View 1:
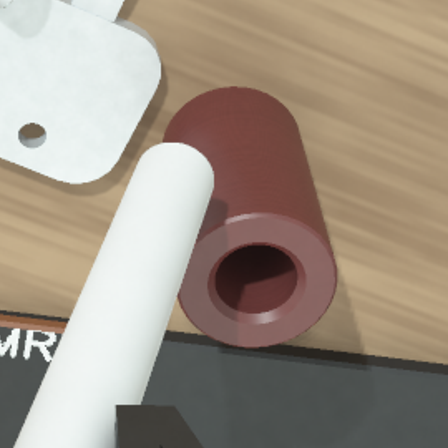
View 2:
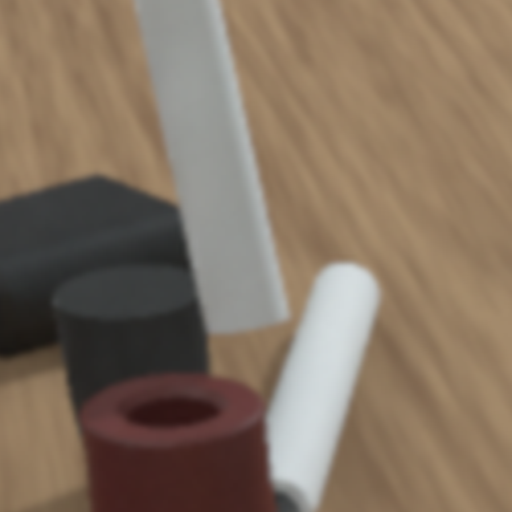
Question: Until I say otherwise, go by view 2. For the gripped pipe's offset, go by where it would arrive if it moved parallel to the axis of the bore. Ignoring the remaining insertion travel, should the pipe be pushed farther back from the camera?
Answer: No.

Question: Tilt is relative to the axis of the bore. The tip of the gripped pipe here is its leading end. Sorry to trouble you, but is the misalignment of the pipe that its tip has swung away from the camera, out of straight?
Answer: No

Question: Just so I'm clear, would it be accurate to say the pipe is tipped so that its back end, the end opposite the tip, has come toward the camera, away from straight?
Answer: No

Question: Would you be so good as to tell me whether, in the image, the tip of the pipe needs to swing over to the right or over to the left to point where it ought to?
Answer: It needs to swing 7° over to the left.

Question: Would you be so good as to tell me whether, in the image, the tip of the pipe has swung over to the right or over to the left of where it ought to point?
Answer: It has swung 7° over to the right.

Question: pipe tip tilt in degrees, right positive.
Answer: 7

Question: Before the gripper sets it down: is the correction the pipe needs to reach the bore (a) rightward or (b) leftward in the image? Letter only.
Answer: b

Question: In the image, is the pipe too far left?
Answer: No

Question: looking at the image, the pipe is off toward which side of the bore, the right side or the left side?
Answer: the right side
